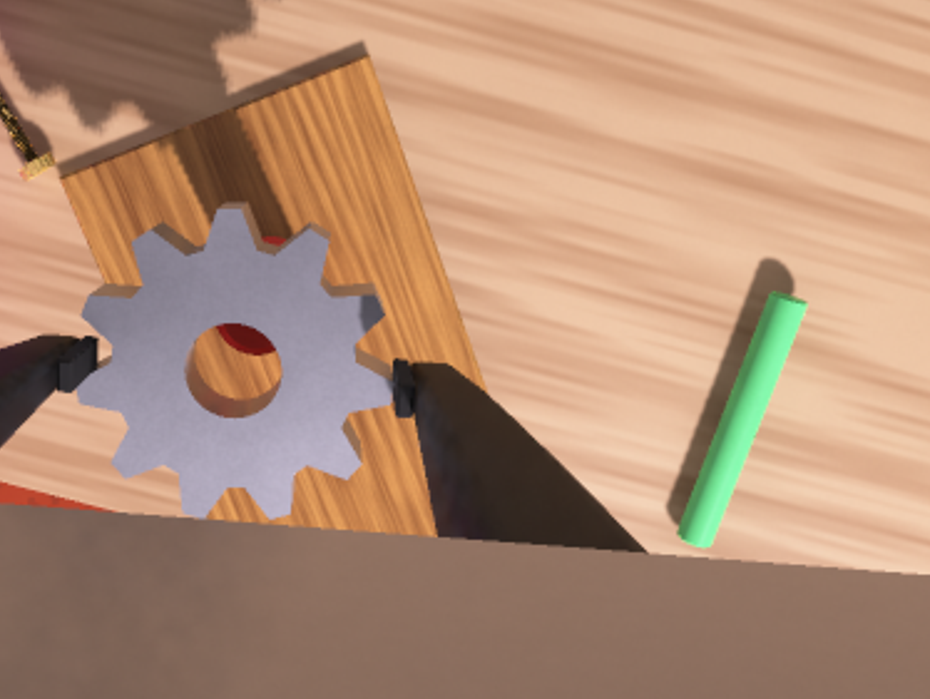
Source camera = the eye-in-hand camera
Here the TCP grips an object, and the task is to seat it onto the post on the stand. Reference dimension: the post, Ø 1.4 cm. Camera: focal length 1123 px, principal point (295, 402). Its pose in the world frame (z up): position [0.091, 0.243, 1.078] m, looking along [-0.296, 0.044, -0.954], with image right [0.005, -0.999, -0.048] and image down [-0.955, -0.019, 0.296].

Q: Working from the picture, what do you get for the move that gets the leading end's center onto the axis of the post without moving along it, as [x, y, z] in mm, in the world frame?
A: [4.5, -1.8, 0.0]

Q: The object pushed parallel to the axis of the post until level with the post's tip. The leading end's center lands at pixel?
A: (244, 343)

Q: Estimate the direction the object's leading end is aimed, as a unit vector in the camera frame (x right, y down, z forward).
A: [0.04, -0.25, 0.97]

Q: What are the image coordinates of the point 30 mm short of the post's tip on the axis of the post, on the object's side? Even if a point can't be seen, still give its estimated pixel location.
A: (237, 364)

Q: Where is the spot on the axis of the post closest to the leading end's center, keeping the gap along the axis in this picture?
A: (251, 327)

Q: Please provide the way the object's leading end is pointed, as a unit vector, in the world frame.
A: [-0.05, 0.00, -1.00]

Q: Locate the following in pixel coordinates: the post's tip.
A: (255, 316)

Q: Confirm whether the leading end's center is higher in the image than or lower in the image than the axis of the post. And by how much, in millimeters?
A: 4 mm lower

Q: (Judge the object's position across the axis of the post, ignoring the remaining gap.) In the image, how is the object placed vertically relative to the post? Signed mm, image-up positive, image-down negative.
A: -4 mm

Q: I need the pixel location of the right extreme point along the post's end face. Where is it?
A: (288, 316)

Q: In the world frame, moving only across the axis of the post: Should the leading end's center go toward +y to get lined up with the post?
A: no

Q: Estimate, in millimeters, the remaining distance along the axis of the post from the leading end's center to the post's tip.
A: Unclear when looking along the axis: roughly 0 to 17 mm. A look from the side would settle it.

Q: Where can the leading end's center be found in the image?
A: (240, 354)
